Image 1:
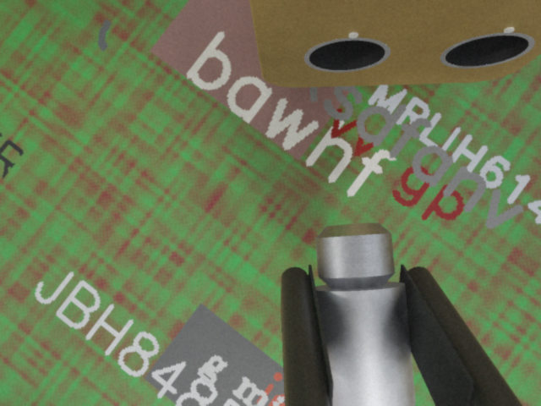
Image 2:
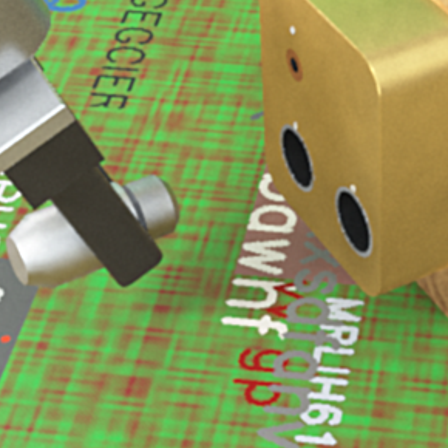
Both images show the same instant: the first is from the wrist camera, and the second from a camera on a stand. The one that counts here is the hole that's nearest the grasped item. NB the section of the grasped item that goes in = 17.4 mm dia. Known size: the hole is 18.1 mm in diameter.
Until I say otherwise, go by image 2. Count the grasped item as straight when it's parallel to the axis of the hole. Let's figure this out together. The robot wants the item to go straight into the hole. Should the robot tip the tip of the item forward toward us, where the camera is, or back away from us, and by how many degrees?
Forward toward us, 2 degrees.

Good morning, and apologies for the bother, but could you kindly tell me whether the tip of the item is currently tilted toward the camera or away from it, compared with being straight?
Away

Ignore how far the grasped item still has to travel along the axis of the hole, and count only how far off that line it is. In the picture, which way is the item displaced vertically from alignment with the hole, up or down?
Up

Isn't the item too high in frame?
Yes

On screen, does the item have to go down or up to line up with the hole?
Down

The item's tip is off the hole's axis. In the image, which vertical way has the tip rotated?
Up
